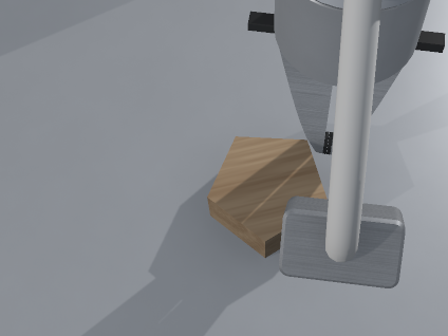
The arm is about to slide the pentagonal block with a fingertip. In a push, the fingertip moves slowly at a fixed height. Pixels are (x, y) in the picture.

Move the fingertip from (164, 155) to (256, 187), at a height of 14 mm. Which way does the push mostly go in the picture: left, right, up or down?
right

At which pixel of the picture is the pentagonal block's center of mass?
(268, 192)

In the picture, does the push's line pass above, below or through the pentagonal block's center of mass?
Through it

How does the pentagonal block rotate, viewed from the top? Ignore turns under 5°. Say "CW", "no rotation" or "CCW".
no rotation
